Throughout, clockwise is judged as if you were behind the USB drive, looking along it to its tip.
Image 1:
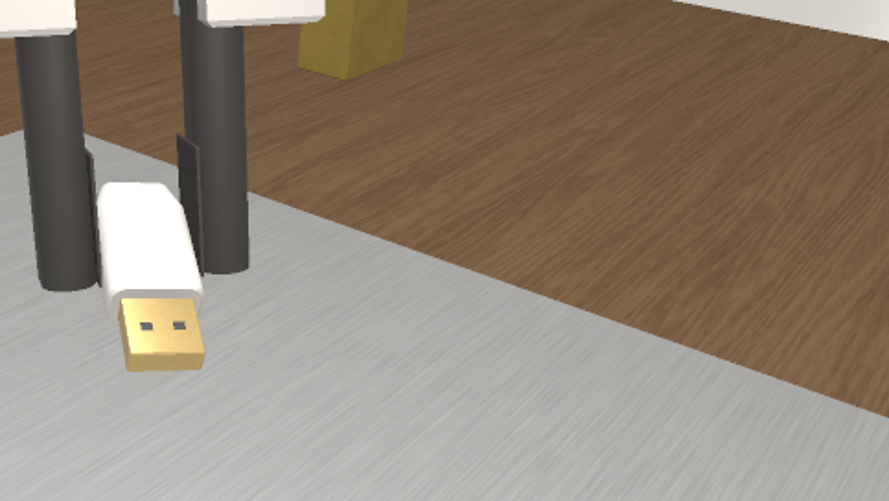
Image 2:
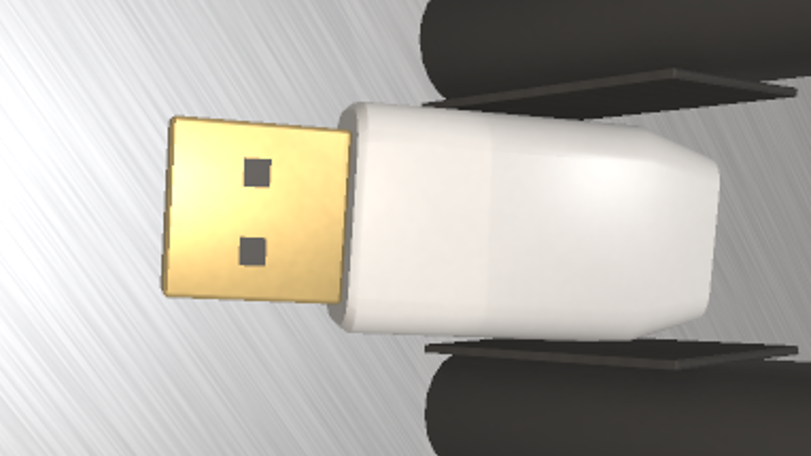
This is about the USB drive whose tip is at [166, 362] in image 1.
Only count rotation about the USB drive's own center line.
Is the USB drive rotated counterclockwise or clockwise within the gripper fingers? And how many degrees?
counterclockwise, 5.0 degrees
